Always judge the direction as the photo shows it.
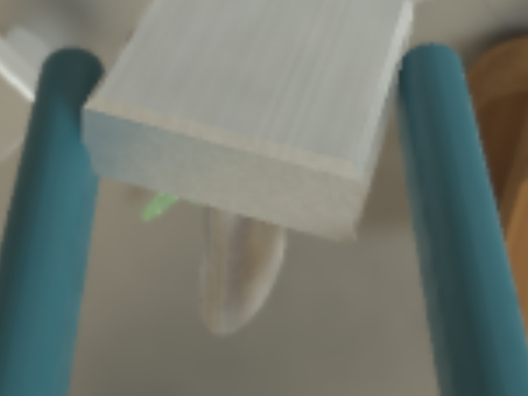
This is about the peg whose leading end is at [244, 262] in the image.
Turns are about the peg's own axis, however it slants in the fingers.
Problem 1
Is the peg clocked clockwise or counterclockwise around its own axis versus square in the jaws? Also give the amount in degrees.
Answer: 17° clockwise
